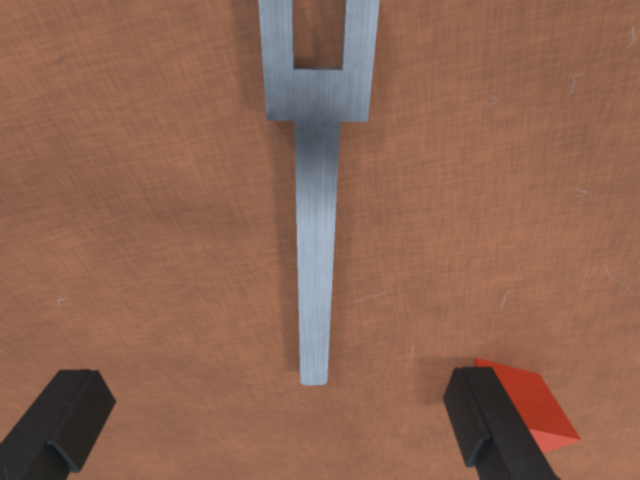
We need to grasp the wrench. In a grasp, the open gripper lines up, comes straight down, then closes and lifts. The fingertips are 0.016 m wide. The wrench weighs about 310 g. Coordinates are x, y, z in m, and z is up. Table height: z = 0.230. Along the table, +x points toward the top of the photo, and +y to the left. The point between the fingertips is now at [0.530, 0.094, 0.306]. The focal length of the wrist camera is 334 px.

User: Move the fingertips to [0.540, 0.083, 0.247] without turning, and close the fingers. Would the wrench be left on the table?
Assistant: Yes
